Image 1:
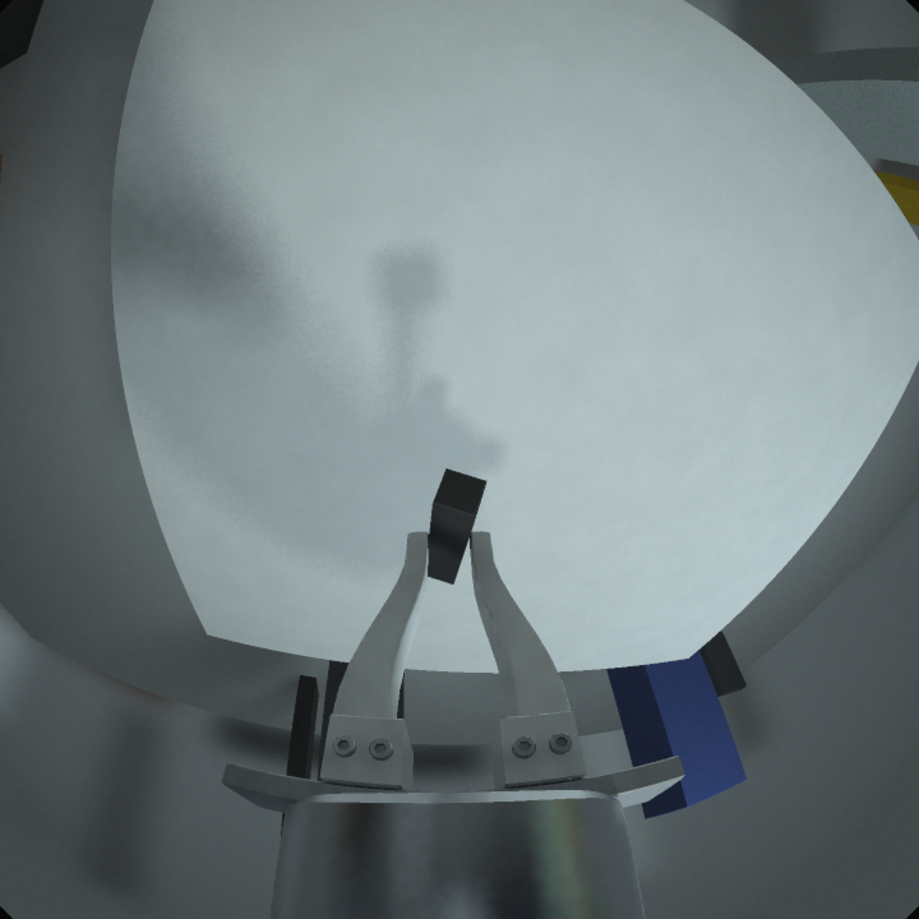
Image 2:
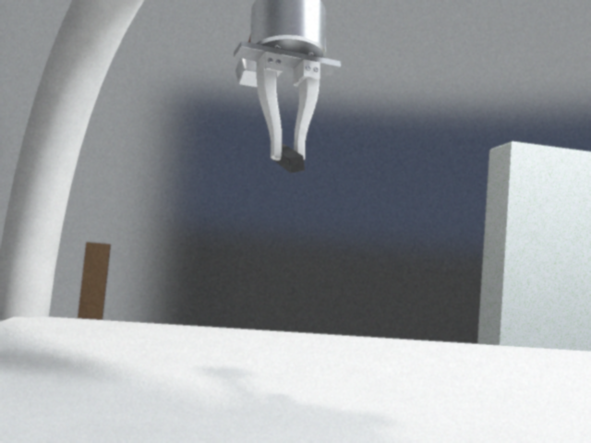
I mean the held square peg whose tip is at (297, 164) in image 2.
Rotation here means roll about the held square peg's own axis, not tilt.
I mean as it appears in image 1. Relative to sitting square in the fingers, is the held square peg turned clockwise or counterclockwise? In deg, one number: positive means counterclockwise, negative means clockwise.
-18
